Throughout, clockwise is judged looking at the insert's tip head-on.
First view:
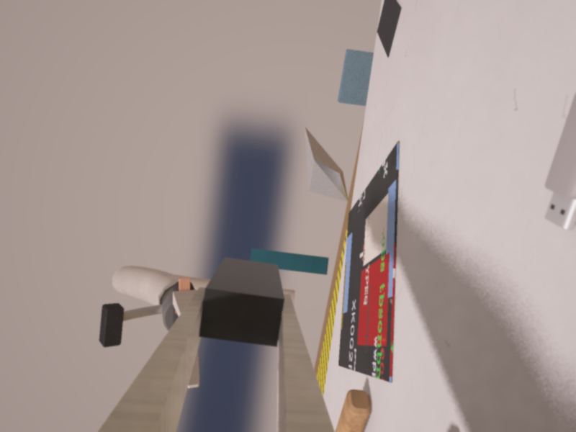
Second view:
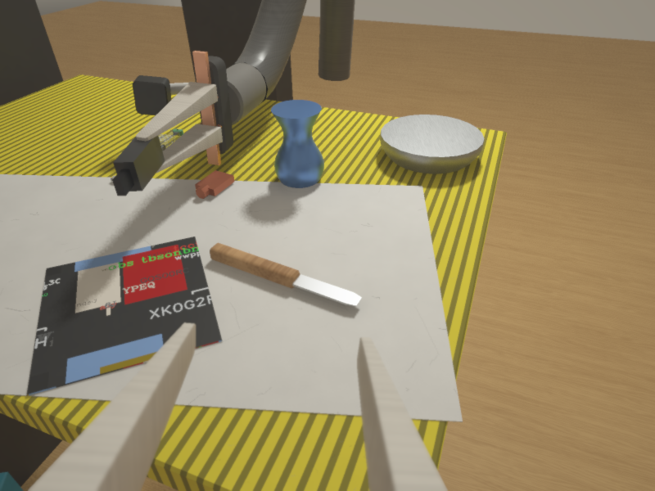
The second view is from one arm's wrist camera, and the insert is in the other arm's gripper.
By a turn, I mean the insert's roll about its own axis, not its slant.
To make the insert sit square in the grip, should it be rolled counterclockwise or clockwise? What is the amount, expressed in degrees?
3.5 degrees clockwise
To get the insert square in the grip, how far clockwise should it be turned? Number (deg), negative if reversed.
+3.5
